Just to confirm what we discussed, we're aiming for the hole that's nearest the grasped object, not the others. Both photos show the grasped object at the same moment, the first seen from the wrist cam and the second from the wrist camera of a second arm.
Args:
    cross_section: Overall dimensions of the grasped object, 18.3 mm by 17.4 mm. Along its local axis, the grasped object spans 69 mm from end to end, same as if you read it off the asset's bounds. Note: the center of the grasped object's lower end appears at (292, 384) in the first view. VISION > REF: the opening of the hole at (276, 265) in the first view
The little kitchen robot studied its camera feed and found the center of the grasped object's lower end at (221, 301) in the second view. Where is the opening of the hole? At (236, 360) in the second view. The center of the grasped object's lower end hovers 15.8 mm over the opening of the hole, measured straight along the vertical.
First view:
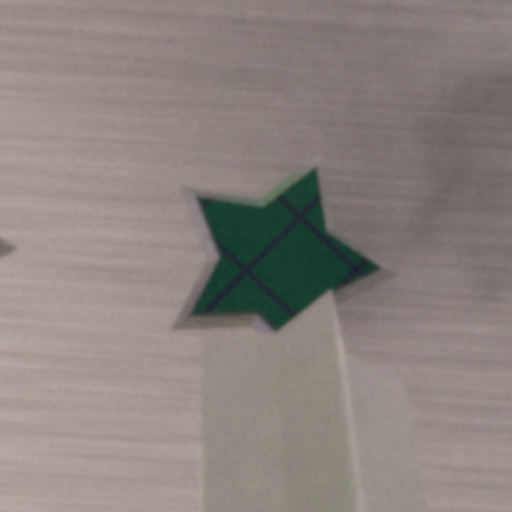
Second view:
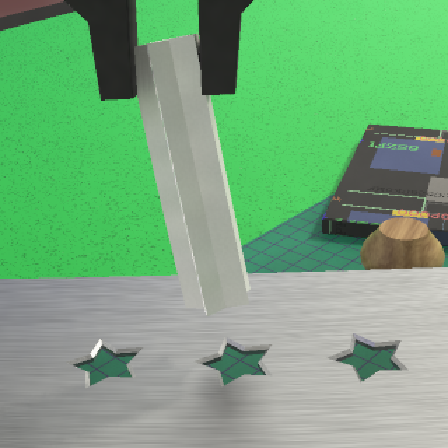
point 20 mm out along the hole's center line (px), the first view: (250, 342)
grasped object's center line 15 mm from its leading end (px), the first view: (301, 492)
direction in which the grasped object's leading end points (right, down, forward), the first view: [-0.16, -0.30, 0.94]
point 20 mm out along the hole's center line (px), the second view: (232, 298)
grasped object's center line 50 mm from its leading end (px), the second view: (180, 115)
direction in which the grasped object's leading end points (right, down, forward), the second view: [0.18, 0.94, 0.29]
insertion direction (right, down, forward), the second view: [0.02, 0.88, 0.47]
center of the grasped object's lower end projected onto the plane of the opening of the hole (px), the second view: (225, 349)
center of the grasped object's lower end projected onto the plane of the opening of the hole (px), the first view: (309, 319)

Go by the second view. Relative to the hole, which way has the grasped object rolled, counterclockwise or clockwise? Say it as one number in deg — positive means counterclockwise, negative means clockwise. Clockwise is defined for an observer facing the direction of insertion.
1.5

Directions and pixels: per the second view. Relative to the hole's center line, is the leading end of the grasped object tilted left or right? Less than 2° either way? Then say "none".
right

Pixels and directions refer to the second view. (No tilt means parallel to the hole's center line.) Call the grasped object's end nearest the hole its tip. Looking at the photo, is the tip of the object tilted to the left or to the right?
To the right.

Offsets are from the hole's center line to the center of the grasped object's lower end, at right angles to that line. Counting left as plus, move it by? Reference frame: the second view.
-3.0 mm

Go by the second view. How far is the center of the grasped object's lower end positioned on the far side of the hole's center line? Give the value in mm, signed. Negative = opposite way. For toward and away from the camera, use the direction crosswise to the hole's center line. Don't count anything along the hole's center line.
5.4

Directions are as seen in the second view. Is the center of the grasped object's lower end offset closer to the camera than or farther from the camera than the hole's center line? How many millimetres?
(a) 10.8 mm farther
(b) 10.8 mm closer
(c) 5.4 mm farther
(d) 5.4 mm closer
c

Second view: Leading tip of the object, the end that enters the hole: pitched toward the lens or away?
Toward the lens

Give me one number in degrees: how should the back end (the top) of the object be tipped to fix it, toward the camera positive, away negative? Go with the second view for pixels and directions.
+11.9°

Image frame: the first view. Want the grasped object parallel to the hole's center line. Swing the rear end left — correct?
yes
